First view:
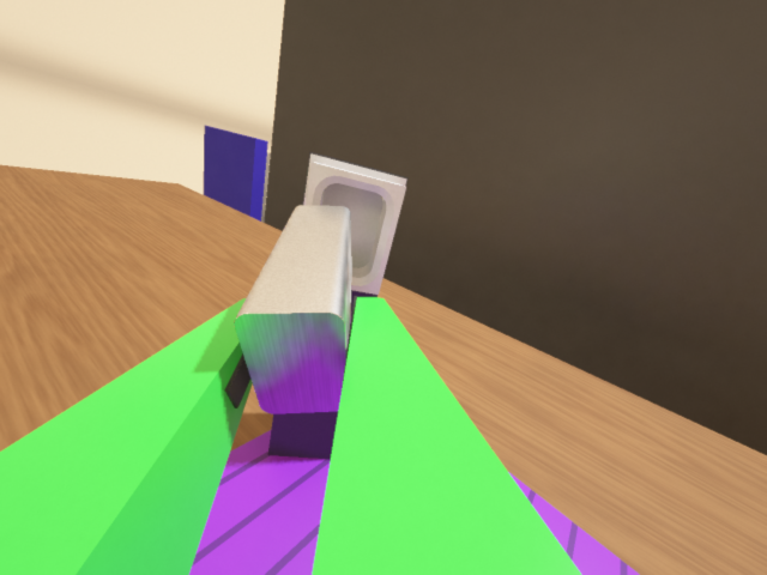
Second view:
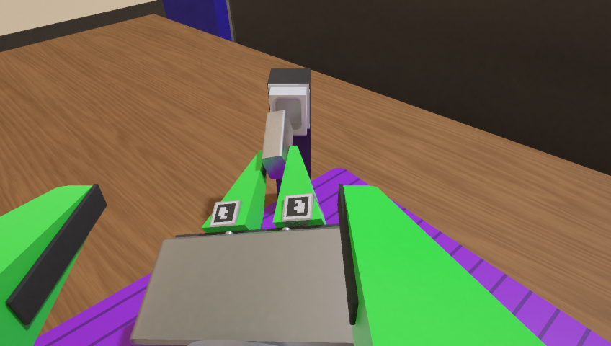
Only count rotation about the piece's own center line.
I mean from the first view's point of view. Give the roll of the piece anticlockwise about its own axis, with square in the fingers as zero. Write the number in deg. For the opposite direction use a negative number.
-3
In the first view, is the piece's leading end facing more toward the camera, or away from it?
Away
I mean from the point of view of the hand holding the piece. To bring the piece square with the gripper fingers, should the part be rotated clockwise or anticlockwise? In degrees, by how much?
3° anticlockwise
